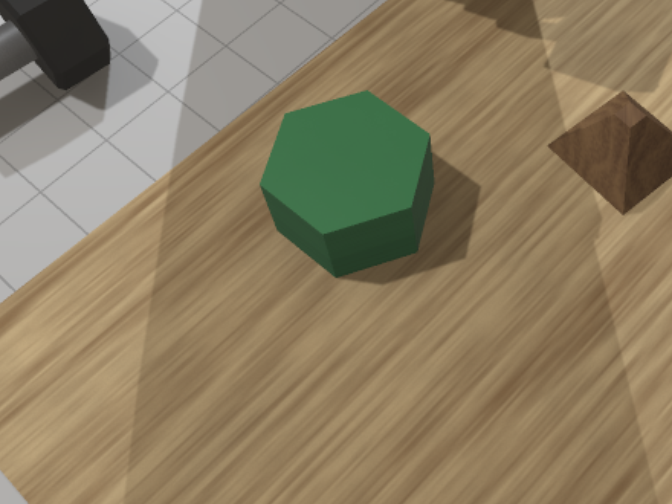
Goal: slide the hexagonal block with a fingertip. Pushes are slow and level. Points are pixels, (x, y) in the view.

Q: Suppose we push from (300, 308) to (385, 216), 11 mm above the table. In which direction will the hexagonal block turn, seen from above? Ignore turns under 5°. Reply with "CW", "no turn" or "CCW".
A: CCW
